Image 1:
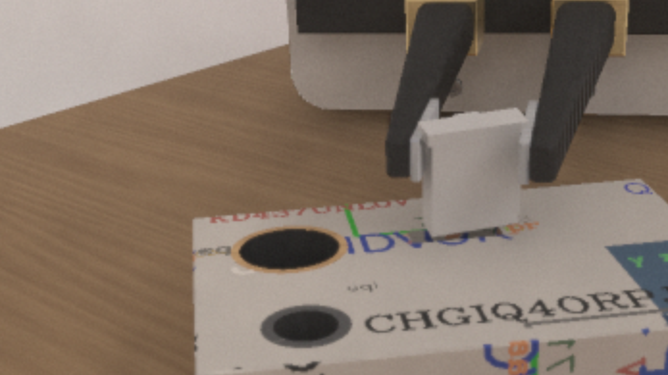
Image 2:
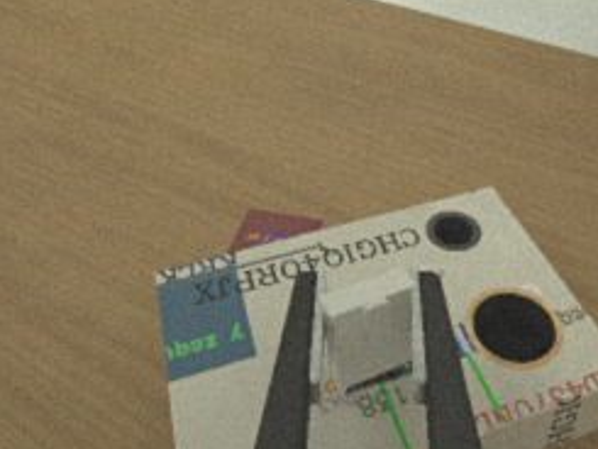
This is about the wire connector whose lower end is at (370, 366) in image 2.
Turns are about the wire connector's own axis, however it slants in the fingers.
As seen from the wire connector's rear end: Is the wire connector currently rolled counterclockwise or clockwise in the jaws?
counterclockwise
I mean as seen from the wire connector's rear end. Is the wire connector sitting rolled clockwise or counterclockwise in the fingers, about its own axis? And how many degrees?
counterclockwise, 26 degrees
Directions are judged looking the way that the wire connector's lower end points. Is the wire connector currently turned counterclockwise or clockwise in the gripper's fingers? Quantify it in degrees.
counterclockwise, 26 degrees
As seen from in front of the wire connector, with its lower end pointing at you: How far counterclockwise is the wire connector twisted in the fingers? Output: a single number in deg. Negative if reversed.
-26
